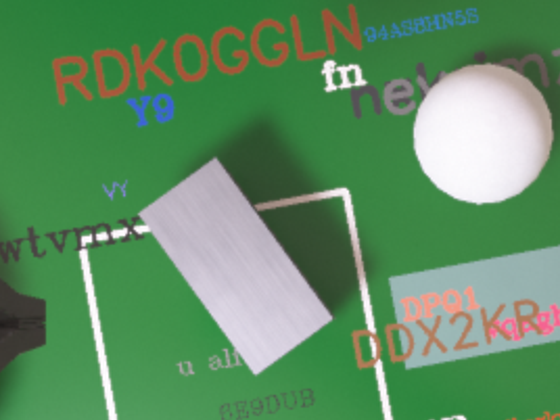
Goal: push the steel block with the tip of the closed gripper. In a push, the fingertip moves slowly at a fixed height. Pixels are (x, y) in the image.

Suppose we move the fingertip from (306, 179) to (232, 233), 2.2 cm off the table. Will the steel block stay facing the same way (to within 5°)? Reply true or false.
false
